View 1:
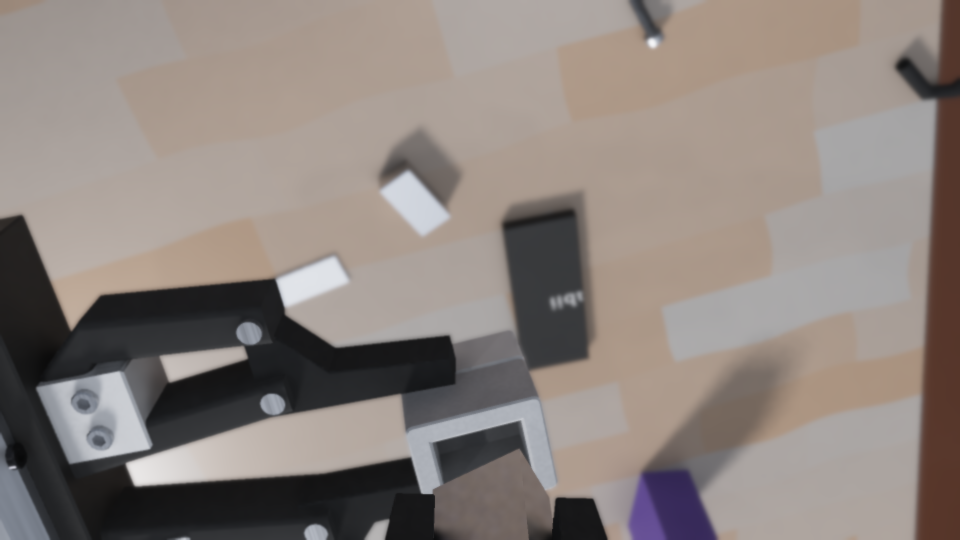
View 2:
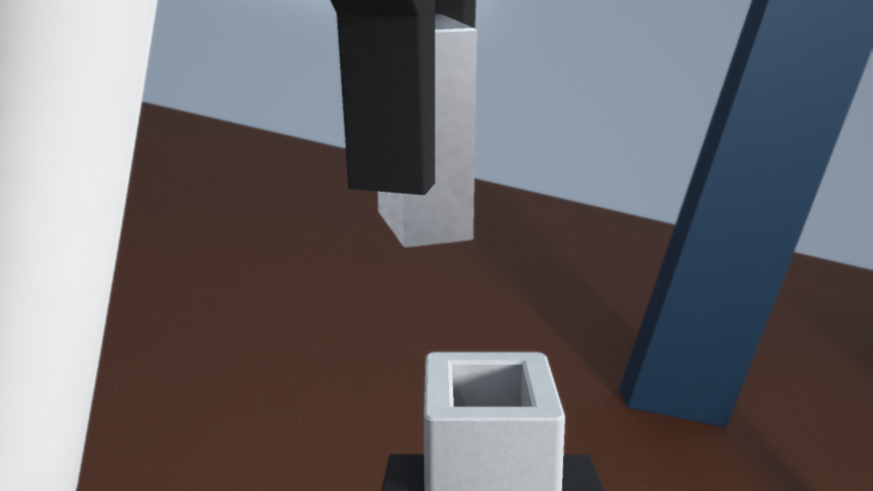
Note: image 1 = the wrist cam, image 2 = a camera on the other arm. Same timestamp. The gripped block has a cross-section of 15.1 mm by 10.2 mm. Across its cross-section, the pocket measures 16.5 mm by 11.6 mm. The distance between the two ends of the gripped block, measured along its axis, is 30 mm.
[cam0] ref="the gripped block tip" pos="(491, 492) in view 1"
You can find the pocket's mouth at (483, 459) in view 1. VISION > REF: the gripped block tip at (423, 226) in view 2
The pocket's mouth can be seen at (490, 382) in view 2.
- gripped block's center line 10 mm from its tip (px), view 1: (493, 533)
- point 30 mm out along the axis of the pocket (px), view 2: (493, 192)
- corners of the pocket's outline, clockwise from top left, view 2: (451, 361), (522, 361), (533, 405), (453, 405)
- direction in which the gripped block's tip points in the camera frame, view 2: [0.00, 0.93, 0.37]
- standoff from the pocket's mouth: 24.9 mm
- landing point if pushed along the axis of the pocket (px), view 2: (424, 382)
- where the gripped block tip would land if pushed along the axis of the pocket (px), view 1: (471, 412)

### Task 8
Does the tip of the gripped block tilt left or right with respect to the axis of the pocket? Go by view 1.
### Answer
right

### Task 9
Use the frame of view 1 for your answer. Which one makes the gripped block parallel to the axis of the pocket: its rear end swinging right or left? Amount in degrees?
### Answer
right, 7°

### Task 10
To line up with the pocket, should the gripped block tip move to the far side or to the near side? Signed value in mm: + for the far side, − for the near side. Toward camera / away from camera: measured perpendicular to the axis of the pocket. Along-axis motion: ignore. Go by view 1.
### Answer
10.2

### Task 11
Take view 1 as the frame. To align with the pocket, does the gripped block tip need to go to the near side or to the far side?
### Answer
far side

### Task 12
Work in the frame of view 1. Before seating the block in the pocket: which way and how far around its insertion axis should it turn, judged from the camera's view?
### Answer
clockwise 17°

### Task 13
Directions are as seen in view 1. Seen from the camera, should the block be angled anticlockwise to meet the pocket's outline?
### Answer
No

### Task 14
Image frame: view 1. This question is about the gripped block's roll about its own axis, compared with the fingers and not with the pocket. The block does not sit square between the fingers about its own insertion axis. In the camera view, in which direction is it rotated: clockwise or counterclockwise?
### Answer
Counterclockwise

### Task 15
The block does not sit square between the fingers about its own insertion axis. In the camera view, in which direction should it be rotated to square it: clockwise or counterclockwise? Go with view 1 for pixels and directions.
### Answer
Clockwise

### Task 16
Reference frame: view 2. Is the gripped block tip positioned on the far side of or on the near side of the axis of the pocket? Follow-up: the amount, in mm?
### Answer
near side, 0.4 mm

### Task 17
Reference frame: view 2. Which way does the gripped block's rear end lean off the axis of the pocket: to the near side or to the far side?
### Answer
near side

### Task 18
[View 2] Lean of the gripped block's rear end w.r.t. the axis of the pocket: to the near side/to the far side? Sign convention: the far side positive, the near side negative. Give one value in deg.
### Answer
-7
